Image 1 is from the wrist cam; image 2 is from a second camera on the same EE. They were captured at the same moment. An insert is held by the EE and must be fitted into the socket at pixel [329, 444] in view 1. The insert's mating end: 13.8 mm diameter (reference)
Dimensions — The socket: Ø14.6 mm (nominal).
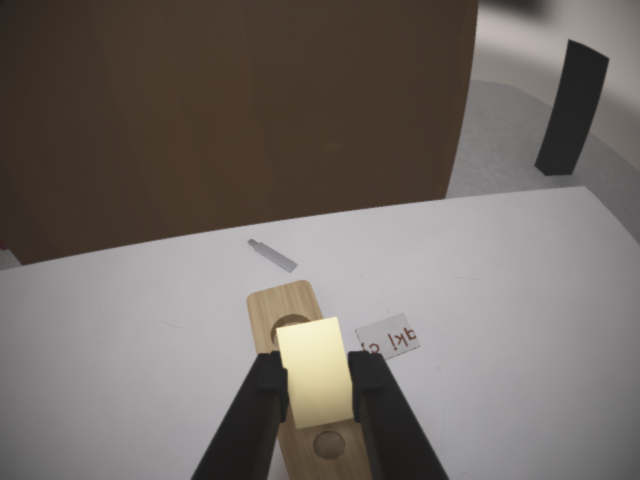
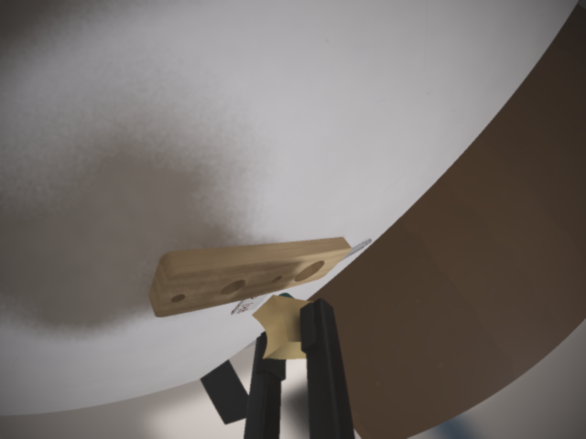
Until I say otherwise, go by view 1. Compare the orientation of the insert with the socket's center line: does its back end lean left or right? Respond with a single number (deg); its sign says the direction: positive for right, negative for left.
3
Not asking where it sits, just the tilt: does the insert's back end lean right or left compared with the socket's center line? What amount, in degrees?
3° right
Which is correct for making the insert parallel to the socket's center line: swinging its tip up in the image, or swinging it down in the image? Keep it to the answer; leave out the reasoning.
Down
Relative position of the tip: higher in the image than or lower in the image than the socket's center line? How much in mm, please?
35 mm higher
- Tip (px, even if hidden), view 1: (317, 371)
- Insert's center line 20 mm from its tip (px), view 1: (317, 372)
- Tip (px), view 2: (283, 296)
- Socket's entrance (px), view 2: (233, 288)
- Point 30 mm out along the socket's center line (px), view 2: (261, 338)
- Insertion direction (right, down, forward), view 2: [-0.51, -0.73, 0.46]
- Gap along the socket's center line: 10 mm
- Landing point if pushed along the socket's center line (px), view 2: (275, 283)
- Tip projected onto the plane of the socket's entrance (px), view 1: (318, 377)
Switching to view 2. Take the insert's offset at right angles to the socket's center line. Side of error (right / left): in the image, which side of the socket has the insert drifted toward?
Right
